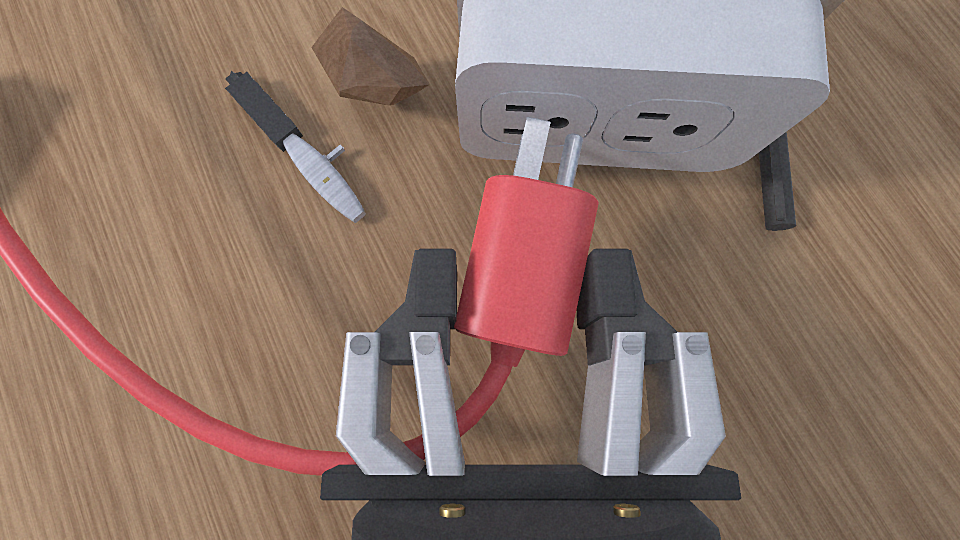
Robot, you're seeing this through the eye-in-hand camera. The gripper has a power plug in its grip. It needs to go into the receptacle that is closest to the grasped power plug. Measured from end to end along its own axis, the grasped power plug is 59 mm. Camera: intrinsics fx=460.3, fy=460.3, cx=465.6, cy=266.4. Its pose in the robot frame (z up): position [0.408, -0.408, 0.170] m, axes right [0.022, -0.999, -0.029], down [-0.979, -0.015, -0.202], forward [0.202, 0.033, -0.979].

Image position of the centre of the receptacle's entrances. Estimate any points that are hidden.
[536, 121]

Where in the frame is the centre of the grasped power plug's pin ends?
[553, 131]

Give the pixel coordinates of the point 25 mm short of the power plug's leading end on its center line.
[534, 219]

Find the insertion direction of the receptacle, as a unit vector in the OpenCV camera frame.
[0.08, -0.98, 0.20]

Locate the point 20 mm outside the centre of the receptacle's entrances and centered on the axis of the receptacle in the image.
[533, 188]

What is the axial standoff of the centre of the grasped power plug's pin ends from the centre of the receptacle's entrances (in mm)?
4

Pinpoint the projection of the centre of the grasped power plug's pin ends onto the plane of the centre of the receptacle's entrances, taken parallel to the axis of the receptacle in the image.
[554, 118]

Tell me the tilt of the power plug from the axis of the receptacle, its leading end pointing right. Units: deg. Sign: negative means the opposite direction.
+9

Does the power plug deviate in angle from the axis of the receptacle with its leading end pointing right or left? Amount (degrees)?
9° right

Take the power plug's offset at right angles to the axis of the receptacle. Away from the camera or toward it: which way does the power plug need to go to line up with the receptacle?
away

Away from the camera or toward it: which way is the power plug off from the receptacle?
toward

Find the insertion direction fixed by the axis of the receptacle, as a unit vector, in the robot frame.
[1.00, -0.06, 0.00]

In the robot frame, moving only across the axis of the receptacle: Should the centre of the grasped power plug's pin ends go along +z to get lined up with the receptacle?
No

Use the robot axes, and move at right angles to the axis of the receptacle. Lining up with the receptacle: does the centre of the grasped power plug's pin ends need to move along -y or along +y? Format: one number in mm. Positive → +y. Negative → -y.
+5

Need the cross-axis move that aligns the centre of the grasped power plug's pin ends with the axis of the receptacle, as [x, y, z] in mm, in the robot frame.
[0.3, 4.7, -2.0]

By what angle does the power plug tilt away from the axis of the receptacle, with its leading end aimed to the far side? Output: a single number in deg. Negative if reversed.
-7

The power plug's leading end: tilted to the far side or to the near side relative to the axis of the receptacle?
Near side
